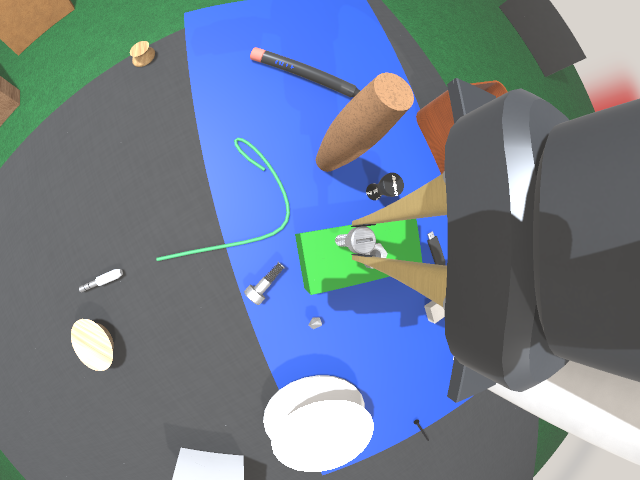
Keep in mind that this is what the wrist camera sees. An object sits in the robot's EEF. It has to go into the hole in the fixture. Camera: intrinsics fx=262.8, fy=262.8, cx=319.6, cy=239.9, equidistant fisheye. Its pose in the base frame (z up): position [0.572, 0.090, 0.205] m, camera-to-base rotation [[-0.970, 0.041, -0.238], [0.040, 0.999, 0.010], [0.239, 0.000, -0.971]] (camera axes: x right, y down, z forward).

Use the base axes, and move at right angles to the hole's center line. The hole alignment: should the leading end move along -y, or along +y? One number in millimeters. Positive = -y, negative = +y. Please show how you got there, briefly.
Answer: Move down in the image ≈ 10.8 mm, along [0.12, 0.99, 0.00]
Move farther from the camera ≈ 34.7 mm, along [-0.99, 0.12, 0.00]
y: 10.8 × 0.99 + 34.7 × 0.12 = 14.9 mm
So: -14.9

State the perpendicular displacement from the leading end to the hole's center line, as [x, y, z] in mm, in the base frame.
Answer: [-33.2, 14.9, 0.0]

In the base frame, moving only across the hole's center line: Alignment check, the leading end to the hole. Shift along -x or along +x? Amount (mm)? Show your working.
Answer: Move down in the image ≈ 10.8 mm, along [0.12, 0.99, 0.00]
Move farther from the camera ≈ 34.7 mm, along [-0.99, 0.12, 0.00]
x: 10.8 × 0.12 + 34.7 × -0.99 = -33.1 mm
So: -x, 33.1 mm

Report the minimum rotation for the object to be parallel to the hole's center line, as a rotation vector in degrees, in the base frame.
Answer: [0, 4, 0]

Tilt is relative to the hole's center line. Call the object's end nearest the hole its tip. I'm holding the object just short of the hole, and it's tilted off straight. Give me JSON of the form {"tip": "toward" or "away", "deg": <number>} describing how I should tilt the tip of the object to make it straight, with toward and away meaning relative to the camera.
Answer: {"tip": "away", "deg": 4}

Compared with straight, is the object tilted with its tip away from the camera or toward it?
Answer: It's tilted with its tip toward the camera.

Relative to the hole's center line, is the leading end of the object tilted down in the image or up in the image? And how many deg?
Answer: 0 degrees

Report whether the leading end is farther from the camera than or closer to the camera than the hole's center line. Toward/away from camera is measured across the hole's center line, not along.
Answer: closer

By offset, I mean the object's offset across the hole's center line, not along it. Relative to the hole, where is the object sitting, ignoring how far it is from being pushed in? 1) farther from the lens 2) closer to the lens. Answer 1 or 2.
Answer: 2

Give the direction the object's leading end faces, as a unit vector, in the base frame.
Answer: [0.07, 0.00, -1.00]
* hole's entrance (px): (375, 255)
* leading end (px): (340, 240)
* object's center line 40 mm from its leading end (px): (362, 240)
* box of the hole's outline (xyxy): [370, 249, 381, 262]
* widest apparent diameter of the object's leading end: 12 px
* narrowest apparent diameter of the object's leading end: 11 px
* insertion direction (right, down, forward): [-0.24, 0.00, 0.97]
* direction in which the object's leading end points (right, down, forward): [-0.31, 0.00, 0.95]
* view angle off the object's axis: 22 degrees
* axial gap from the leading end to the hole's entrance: 2.5 mm
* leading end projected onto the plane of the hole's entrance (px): (339, 240)
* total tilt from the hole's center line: 4 degrees
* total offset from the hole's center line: 36.4 mm
